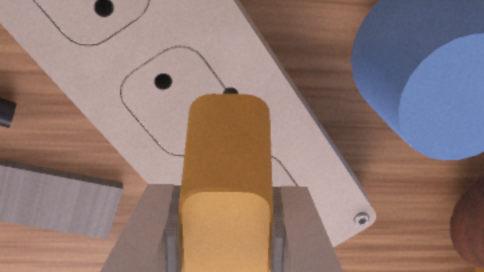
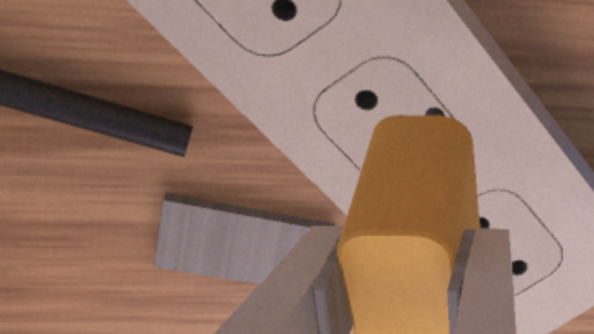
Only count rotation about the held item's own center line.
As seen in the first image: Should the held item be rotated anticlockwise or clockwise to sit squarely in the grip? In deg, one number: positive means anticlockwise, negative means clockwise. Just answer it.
0.0

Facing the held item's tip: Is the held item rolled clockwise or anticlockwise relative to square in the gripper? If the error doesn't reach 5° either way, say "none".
none

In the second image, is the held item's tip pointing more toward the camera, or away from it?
away
